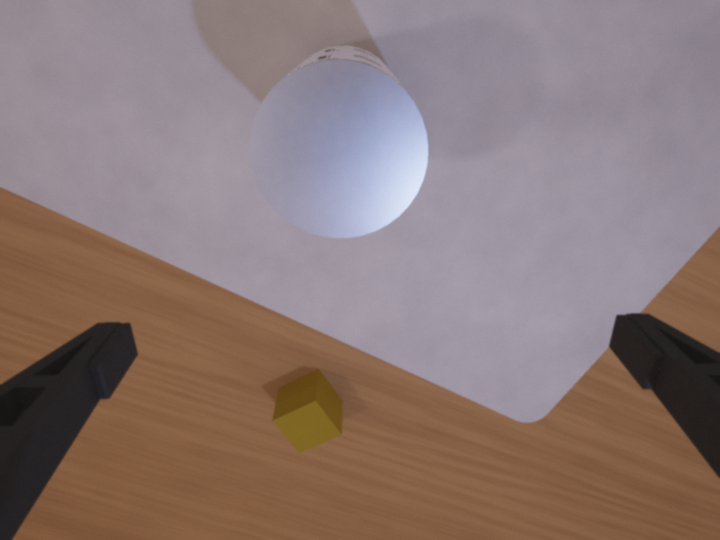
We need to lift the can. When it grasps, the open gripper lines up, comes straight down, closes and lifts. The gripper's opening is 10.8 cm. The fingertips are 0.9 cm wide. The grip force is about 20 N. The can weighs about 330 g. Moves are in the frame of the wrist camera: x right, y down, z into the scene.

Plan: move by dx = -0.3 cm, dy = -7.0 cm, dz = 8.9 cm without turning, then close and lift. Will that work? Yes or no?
Yes

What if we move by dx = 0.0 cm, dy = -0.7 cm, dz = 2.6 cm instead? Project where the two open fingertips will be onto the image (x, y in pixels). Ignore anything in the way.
[176, 300] and [565, 293]

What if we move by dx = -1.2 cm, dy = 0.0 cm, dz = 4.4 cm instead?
[159, 319] and [503, 313]

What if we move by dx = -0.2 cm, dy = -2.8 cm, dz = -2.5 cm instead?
[61, 197] and [667, 188]

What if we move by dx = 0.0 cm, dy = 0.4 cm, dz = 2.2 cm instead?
[171, 340] and [571, 333]
